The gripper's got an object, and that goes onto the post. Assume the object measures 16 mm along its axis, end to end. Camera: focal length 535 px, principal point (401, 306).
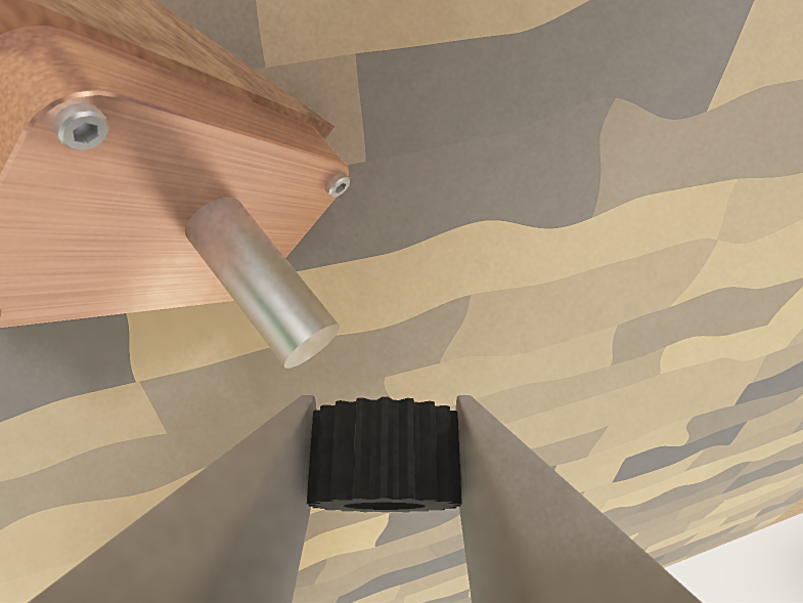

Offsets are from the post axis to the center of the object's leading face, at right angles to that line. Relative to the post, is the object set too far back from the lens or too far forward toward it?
Too far back from the lens, 7.5 mm.
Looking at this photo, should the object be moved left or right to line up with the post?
It should be moved left.
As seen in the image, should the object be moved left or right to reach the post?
Left
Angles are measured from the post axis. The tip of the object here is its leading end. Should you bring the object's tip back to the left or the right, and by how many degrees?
The left, 38°
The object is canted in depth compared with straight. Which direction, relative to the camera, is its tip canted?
Away from the camera
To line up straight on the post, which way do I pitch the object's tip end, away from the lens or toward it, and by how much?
Toward the lens, 13°
